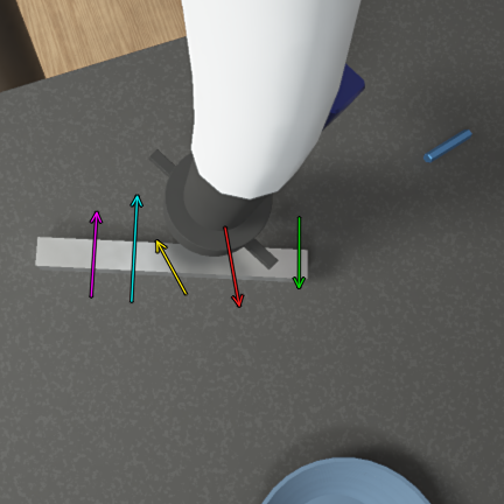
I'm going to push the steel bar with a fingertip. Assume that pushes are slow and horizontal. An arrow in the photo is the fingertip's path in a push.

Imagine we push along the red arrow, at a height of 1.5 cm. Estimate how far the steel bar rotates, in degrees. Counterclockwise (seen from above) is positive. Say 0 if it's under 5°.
-24
